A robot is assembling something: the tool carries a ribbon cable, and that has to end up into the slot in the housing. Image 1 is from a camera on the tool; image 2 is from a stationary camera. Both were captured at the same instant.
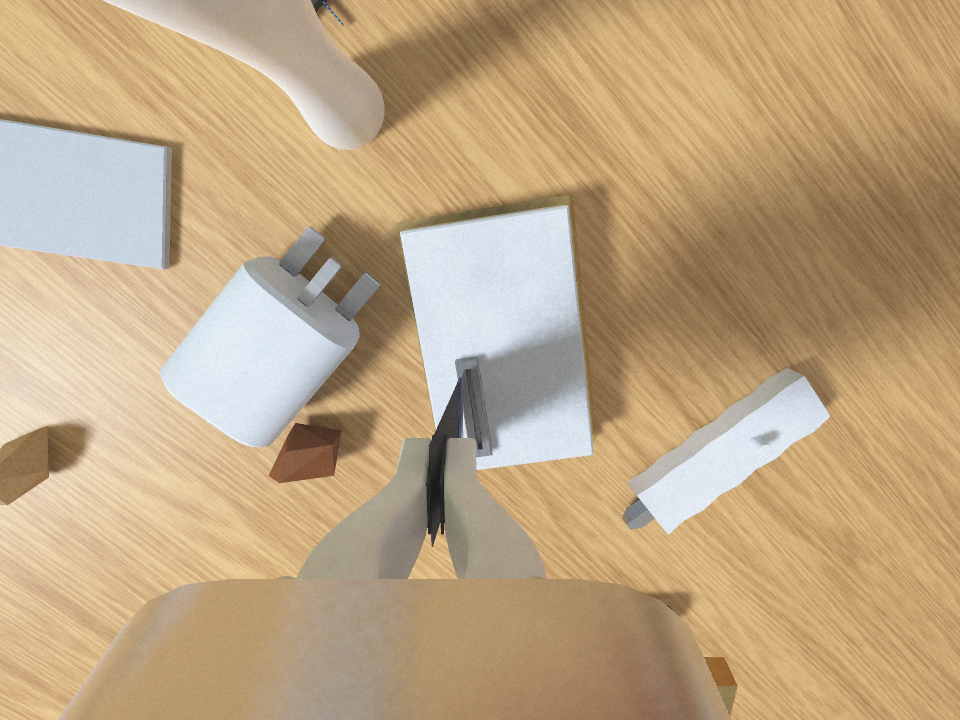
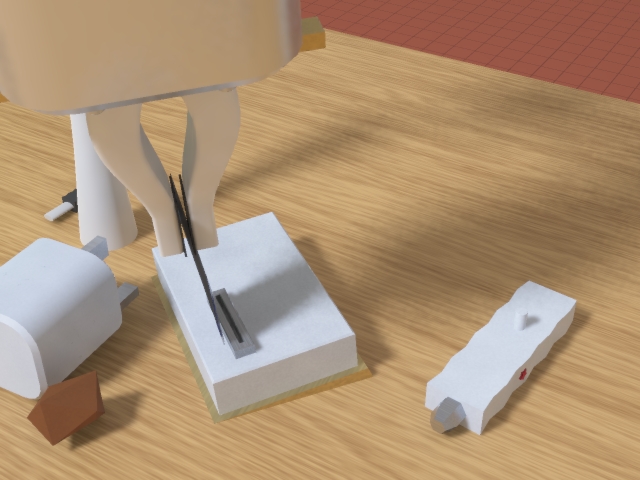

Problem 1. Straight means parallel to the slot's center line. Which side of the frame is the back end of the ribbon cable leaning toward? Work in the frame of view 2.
Left
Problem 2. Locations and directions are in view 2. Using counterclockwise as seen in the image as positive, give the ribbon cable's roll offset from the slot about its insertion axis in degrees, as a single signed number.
-9
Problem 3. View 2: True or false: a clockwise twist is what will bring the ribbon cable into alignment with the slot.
False
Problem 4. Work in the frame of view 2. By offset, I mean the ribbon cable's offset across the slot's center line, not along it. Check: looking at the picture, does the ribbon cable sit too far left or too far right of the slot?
Too far left
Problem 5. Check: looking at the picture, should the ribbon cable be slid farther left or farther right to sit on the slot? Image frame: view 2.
Farther right
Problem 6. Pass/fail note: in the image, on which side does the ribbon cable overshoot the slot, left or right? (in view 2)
Left
